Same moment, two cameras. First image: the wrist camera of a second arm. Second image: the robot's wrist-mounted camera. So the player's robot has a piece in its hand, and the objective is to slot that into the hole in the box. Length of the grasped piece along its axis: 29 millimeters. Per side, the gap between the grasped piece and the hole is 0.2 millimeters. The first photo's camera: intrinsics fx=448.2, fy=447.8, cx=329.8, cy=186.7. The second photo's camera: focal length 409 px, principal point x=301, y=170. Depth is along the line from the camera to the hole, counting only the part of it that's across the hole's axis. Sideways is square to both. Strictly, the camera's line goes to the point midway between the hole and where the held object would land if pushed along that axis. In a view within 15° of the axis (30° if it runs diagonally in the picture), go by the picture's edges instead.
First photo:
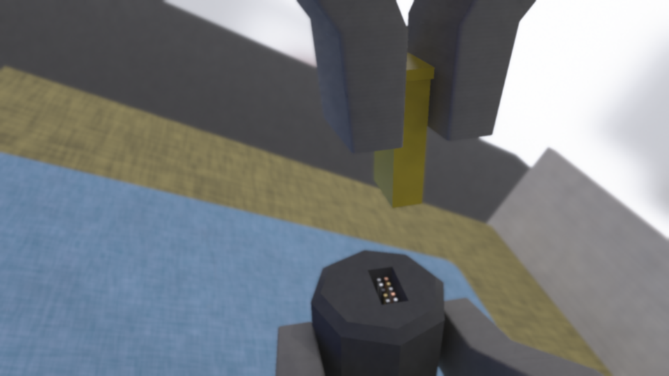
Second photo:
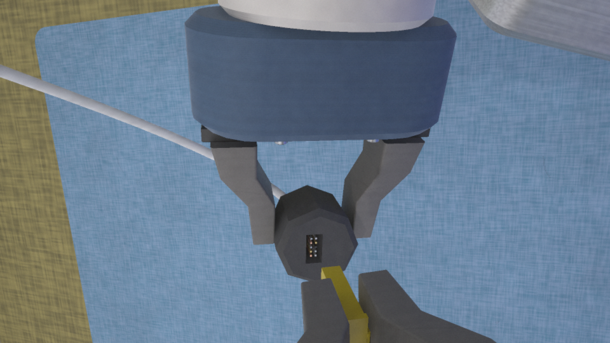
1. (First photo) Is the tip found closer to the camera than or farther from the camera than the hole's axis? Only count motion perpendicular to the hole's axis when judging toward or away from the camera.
closer
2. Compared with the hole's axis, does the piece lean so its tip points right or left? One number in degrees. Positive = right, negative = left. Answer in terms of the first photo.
1
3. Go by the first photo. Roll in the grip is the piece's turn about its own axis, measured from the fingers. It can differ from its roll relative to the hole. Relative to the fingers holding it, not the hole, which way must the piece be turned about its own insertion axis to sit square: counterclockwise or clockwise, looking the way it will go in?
Counterclockwise
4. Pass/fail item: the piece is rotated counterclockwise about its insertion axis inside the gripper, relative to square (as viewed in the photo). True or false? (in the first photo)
False
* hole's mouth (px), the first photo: x=387, y=284
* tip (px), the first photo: x=396, y=192
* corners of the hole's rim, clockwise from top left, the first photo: x=367, y=270, x=392, y=266, x=408, y=300, x=381, y=305
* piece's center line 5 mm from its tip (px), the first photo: x=397, y=172
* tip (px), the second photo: x=330, y=282
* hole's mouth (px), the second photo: x=314, y=249
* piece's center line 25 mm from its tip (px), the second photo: x=351, y=331
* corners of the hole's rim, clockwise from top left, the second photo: x=306, y=235, x=322, y=234, x=321, y=262, x=305, y=263
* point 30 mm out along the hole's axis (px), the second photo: x=331, y=291
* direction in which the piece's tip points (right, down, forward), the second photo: [-0.18, -0.32, 0.93]
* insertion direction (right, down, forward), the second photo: [-0.17, -0.31, 0.93]
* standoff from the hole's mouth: 28.6 mm
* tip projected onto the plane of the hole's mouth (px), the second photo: x=313, y=243
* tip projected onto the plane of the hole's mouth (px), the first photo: x=391, y=291
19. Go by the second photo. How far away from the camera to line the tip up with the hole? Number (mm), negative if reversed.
2.6
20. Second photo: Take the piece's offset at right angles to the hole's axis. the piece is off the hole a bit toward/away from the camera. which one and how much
toward, 2.6 mm
